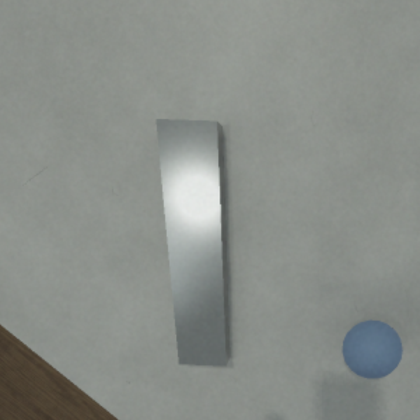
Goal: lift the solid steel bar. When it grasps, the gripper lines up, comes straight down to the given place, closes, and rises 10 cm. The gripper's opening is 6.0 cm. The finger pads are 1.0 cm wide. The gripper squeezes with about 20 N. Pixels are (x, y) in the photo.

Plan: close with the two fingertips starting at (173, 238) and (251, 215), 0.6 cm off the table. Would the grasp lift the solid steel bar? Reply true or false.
false
